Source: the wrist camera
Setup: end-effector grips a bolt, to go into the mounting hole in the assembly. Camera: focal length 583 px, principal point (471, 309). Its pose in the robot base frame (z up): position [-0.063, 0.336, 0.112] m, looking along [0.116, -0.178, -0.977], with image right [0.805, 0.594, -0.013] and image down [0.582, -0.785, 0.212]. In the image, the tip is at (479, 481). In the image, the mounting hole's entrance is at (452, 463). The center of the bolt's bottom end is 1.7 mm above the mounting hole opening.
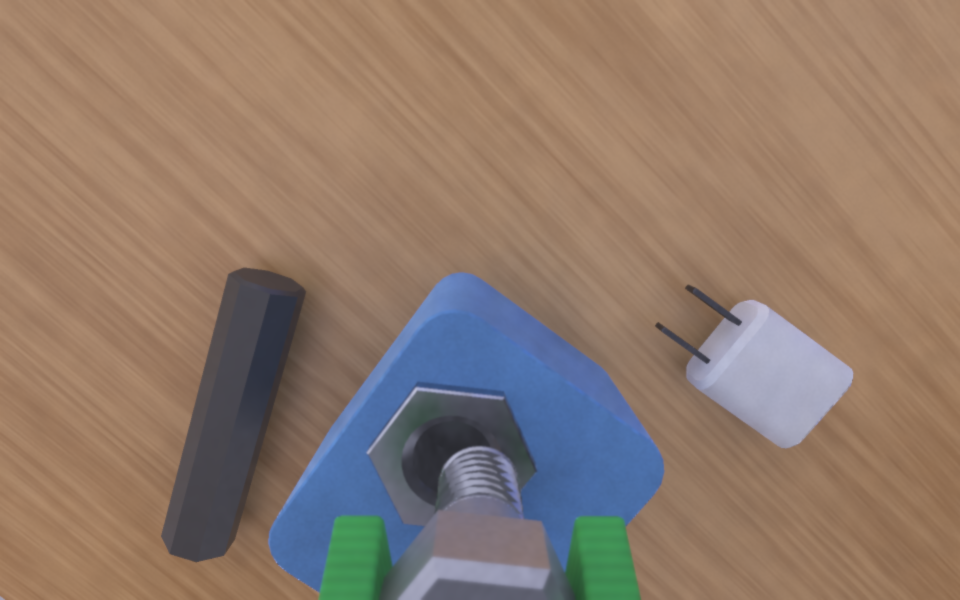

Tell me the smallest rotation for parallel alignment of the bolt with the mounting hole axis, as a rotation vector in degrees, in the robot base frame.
[0, 0, 0]
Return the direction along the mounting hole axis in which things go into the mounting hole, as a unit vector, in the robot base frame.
[0.00, 0.00, -1.00]
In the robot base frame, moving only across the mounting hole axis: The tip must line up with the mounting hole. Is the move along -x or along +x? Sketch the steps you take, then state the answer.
Move right ≈ -5.5 mm, along [0.83, 0.56, 0.00]
Move to the far side ≈ -2.7 mm, along [0.56, -0.83, 0.00]
x: -5.5 × 0.83 + -2.7 × 0.56 = -6.1 mm
Answer: -x
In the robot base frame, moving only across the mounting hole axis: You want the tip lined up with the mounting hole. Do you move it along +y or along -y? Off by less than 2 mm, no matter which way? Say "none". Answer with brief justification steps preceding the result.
Move right ≈ -5.5 mm, along [0.83, 0.56, 0.00]
Move to the far side ≈ -2.7 mm, along [0.56, -0.83, 0.00]
y: -5.5 × 0.56 + -2.7 × -0.83 = -0.8 mm
Answer: none
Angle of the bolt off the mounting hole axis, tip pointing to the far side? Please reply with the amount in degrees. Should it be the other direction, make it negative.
0
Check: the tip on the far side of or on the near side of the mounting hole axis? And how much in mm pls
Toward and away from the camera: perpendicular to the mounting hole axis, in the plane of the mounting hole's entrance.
Far side, 2.7 mm
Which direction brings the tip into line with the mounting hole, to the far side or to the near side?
Near side
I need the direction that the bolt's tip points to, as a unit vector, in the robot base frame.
[0.00, 0.00, -1.00]
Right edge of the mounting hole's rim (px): (492, 465)
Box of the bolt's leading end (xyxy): [442, 447, 515, 514]
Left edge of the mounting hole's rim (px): (411, 461)
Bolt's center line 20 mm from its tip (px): (479, 542)
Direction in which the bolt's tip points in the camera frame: [0.01, -0.21, 0.98]
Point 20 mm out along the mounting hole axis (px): (446, 520)
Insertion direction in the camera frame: [0.01, -0.21, 0.98]
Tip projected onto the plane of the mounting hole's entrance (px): (479, 477)
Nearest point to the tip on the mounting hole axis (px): (451, 467)
